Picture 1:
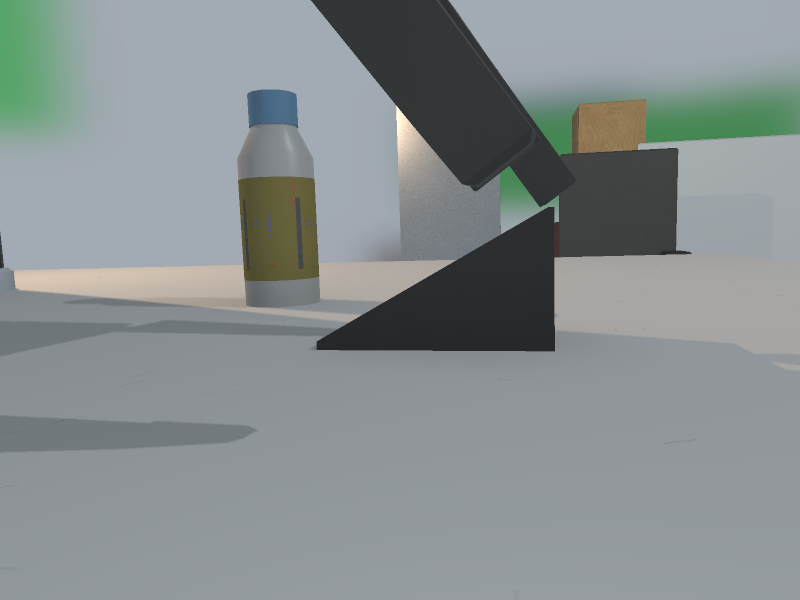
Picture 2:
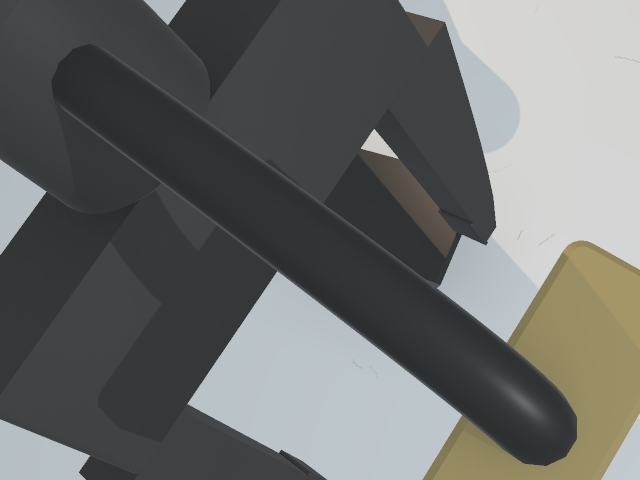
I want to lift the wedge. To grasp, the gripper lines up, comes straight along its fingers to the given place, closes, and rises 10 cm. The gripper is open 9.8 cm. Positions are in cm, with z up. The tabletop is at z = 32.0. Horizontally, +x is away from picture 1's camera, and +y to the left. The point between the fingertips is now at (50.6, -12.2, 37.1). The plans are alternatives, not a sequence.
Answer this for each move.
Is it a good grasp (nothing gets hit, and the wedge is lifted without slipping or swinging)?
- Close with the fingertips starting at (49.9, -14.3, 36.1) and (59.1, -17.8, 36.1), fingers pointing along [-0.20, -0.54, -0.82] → No.
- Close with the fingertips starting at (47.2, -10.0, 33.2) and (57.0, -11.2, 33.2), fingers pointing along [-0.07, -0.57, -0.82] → No.
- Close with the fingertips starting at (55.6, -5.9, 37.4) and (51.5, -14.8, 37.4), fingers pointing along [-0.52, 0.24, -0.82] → No.
